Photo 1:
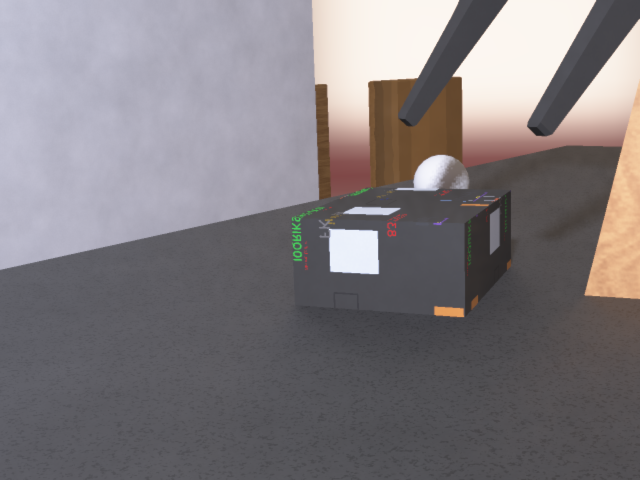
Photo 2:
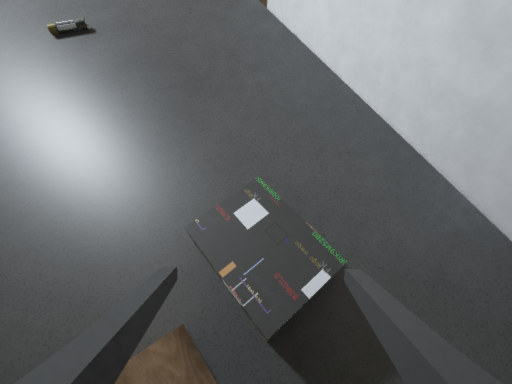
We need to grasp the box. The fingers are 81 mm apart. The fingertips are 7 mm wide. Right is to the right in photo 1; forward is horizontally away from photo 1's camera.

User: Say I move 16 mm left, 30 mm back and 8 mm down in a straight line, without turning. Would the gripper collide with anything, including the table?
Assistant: No
